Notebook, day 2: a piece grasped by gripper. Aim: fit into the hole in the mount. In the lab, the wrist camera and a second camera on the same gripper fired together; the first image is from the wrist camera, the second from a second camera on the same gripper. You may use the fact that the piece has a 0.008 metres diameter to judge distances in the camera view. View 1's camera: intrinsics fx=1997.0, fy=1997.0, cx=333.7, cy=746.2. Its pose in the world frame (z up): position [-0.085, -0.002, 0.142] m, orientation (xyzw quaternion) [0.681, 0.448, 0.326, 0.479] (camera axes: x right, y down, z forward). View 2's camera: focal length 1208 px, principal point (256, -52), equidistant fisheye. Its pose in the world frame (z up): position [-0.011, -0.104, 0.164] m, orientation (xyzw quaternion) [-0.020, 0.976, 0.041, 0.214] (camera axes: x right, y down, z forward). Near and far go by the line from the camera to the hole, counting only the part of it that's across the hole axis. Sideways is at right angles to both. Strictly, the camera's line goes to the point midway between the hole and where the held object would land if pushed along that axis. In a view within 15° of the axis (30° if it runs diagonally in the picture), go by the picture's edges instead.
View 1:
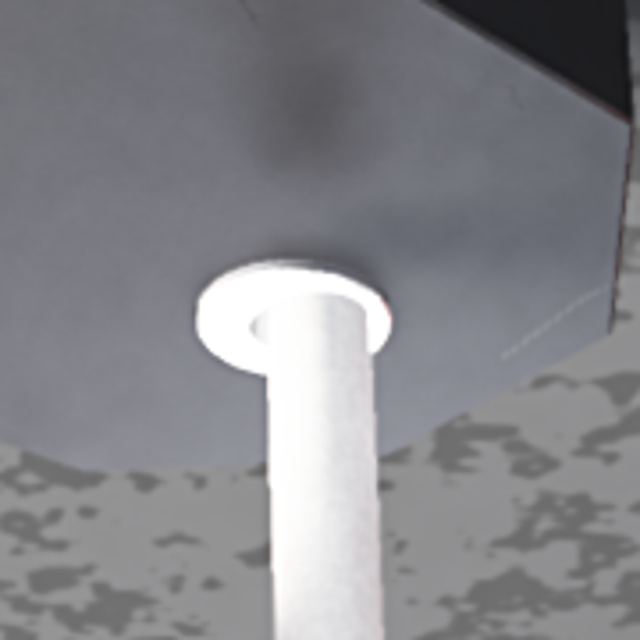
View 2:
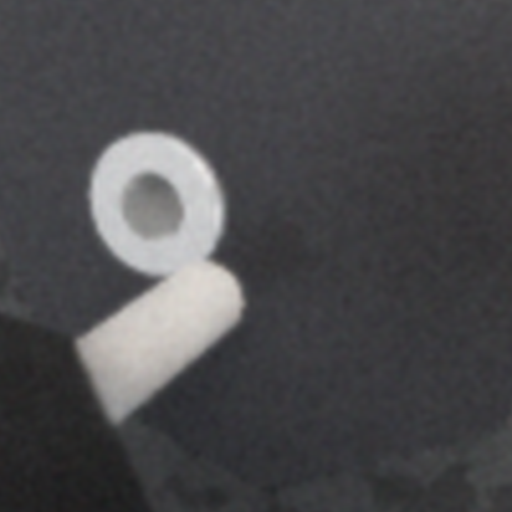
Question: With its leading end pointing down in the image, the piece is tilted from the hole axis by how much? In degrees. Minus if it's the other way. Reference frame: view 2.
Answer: -2

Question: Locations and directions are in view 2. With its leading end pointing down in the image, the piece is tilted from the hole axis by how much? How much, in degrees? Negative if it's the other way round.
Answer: -2

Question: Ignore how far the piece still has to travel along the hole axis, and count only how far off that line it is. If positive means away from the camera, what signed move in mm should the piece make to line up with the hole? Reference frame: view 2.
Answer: +4.3 mm
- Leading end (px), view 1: (319, 317)
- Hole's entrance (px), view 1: (294, 328)
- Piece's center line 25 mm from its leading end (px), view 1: (328, 603)
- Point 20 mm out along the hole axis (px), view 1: (296, 538)
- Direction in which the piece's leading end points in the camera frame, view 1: [-0.03, -0.94, 0.35]
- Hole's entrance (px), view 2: (151, 207)
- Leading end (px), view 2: (207, 297)
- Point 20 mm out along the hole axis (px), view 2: (50, 258)
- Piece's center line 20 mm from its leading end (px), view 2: (110, 371)
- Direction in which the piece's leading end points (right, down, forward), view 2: [0.41, -0.09, 0.91]
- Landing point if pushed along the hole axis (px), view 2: (234, 278)
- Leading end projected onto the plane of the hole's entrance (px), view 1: (318, 248)

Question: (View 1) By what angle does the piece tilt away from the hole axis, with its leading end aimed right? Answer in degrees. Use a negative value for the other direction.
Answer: -1

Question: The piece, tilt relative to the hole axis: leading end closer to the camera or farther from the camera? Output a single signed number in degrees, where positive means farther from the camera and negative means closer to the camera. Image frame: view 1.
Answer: 1

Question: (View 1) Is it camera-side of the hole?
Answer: Yes.

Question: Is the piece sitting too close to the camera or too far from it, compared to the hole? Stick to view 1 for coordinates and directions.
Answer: Too close
